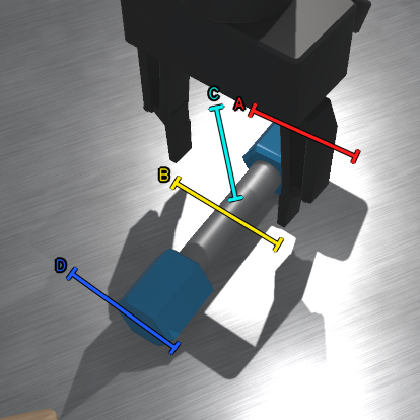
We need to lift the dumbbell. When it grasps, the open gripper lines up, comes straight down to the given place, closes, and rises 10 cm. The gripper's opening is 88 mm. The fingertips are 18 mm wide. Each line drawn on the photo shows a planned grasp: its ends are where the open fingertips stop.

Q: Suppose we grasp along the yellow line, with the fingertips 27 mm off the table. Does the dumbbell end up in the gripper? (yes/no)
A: no
